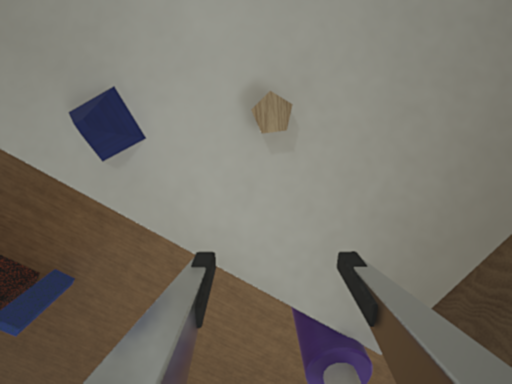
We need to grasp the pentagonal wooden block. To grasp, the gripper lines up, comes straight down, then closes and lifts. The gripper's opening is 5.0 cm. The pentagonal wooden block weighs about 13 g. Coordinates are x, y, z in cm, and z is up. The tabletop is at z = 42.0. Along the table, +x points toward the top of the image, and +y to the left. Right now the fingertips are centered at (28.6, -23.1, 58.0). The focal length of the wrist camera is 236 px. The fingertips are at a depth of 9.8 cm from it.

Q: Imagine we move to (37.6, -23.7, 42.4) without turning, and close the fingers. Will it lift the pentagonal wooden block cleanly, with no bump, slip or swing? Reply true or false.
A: false

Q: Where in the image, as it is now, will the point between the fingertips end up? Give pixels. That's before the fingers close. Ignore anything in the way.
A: (269, 80)

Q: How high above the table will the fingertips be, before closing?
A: 0.4 cm

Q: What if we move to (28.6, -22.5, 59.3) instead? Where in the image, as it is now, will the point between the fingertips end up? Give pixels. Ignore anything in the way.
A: (263, 282)

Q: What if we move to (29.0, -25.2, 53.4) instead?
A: (304, 210)

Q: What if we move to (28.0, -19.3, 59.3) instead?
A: (174, 296)

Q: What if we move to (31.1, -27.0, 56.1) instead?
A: (359, 190)
